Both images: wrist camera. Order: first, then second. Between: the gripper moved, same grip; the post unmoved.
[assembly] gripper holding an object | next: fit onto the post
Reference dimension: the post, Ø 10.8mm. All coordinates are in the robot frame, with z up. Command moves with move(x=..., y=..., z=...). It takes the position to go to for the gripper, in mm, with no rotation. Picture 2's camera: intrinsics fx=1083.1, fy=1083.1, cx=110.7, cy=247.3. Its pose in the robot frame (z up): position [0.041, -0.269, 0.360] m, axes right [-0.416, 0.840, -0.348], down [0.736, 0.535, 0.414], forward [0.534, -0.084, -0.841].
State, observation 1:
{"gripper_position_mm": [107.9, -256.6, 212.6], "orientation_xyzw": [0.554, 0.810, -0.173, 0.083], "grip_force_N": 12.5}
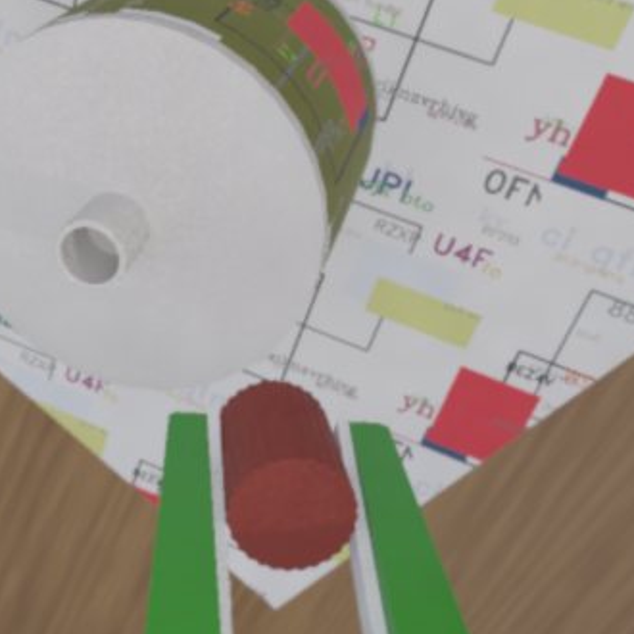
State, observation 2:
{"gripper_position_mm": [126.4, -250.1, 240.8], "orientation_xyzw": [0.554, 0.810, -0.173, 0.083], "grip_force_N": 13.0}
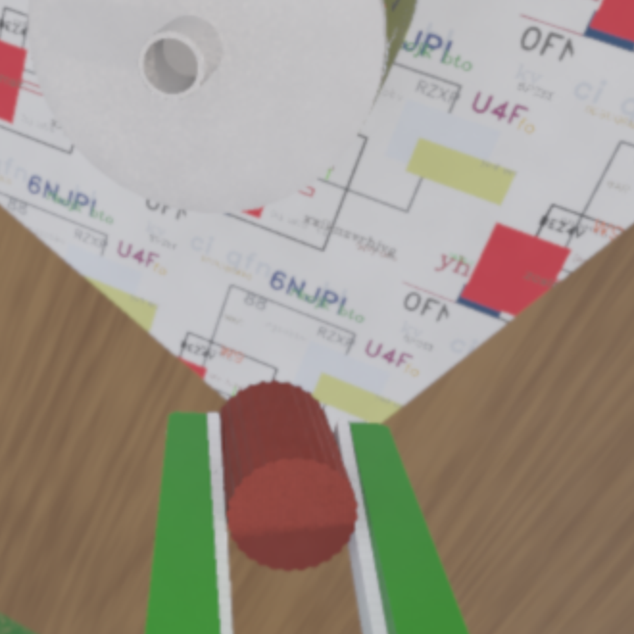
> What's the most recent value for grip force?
13.0 N
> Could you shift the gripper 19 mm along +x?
move(x=145.4, y=-250.1, z=240.8)
